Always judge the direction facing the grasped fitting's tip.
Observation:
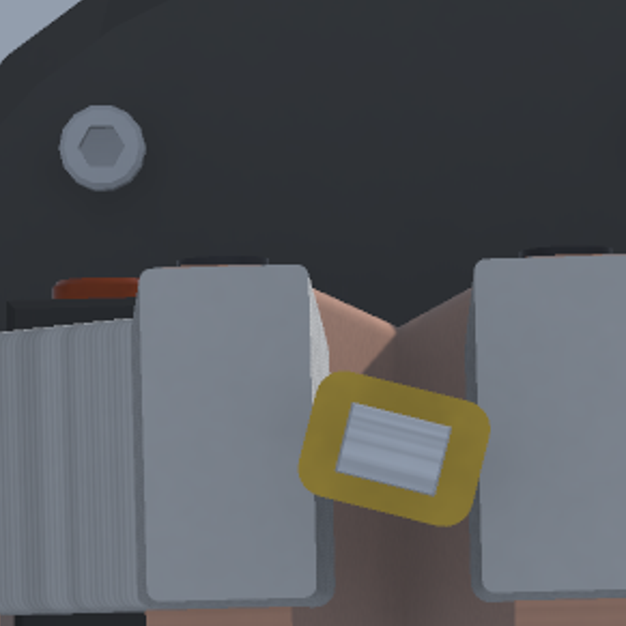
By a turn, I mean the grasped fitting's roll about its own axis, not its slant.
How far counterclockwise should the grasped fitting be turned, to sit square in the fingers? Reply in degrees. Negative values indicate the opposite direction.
16

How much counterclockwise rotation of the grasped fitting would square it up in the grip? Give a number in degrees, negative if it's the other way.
16
